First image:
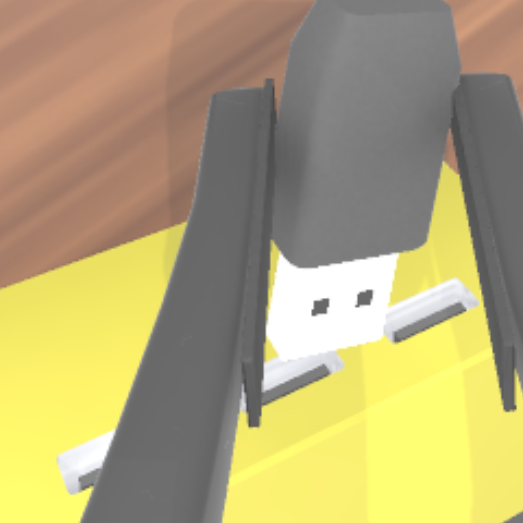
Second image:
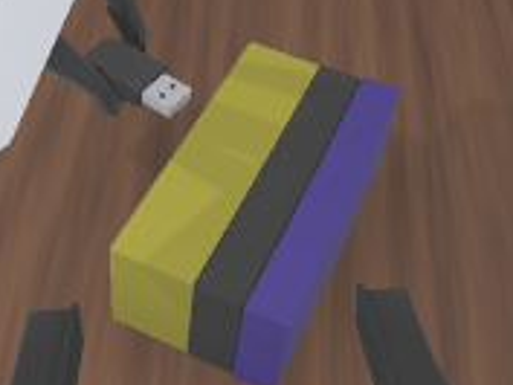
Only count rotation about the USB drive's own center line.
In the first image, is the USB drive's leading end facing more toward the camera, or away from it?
Away

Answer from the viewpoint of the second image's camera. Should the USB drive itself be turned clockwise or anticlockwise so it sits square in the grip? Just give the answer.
Anticlockwise

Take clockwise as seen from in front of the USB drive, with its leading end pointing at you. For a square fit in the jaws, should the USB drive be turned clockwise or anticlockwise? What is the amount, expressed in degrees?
Anticlockwise, 28°

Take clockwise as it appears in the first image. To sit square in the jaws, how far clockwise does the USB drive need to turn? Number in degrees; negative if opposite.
+28

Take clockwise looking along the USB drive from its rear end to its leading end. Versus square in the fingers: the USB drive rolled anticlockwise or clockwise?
Anticlockwise
